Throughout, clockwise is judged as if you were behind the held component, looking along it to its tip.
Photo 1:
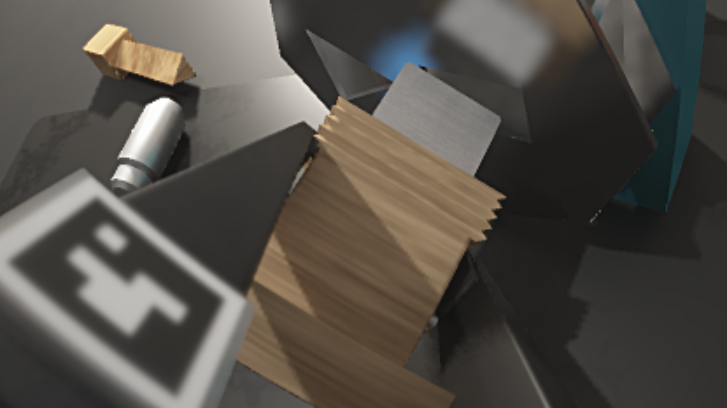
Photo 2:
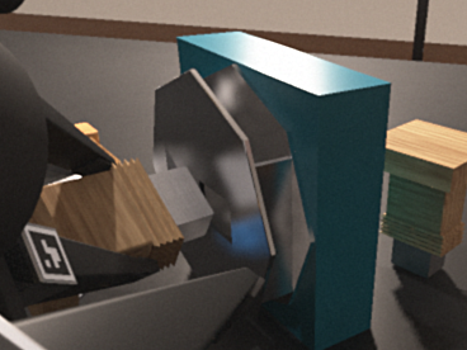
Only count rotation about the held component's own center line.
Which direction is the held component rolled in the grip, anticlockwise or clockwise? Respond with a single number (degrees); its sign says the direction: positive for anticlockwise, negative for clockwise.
12
